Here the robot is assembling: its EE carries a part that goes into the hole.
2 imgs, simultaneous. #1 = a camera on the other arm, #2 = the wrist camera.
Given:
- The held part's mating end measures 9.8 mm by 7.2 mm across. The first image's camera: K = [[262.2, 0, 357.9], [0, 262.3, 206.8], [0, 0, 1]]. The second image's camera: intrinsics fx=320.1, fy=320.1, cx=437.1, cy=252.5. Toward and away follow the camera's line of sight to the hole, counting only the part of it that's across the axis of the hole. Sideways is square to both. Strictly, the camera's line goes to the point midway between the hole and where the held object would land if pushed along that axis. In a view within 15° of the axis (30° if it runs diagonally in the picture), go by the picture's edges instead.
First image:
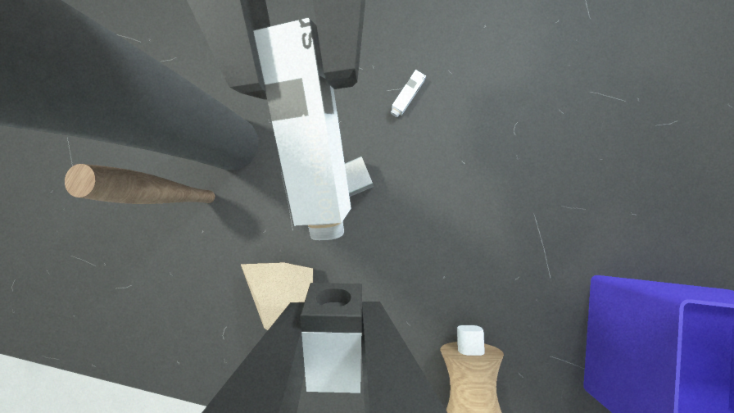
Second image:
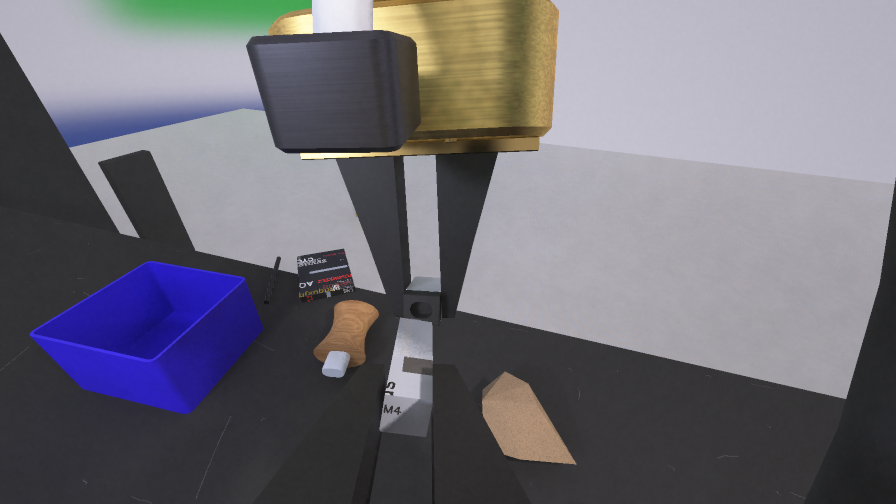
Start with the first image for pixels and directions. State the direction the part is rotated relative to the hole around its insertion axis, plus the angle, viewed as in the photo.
clockwise, 9.1°

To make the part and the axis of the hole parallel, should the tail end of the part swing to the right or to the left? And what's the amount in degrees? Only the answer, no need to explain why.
7.5° right

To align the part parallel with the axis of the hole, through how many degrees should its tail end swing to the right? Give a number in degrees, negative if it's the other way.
+7.5

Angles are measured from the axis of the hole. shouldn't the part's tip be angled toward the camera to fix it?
no

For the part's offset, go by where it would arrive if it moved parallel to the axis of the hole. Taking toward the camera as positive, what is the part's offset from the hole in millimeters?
1.7 mm

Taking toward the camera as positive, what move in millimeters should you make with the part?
-1.7 mm

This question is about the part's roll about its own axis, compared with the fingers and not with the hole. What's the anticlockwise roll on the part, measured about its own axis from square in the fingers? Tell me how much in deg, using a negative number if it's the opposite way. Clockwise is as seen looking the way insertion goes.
-8.7

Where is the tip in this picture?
(327, 235)

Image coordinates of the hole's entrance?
(333, 297)

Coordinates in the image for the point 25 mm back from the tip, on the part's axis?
(311, 145)

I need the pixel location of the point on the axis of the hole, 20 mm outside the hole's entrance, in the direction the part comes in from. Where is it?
(332, 241)

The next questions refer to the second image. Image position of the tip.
(414, 326)

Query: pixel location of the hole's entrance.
(421, 310)

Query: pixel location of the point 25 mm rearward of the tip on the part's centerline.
(411, 361)

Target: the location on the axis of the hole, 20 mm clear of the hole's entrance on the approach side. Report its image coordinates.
(413, 327)

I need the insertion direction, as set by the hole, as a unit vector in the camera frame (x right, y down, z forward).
[0.12, -0.19, 0.97]

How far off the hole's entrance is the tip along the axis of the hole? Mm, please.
23.2 mm

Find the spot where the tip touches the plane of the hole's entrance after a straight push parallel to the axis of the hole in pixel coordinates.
(423, 306)

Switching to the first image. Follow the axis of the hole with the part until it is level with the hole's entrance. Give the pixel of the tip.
(329, 301)

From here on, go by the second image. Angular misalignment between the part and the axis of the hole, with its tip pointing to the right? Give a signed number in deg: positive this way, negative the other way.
-8.7

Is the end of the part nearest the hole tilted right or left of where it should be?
left
